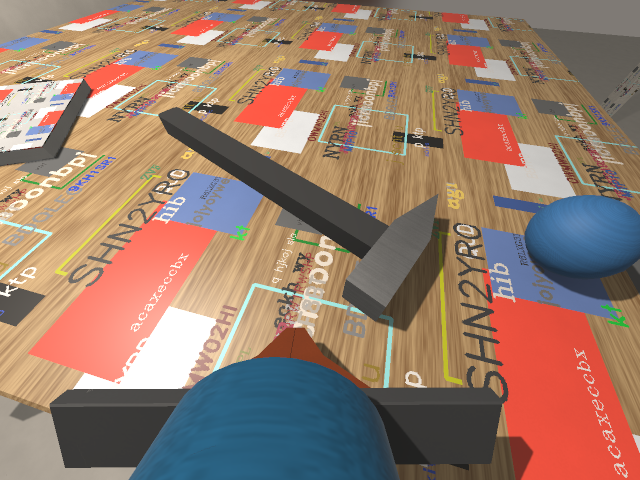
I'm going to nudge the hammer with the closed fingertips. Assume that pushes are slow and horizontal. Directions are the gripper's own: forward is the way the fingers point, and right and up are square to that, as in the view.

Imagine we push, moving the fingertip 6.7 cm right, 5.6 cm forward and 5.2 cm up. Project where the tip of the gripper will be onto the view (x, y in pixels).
[399, 217]

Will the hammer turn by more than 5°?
Yes.

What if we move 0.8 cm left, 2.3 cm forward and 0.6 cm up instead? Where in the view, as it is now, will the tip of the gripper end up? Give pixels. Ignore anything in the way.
[285, 300]

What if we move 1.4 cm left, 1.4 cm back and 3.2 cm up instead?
[257, 281]

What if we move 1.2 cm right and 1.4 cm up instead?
[320, 307]
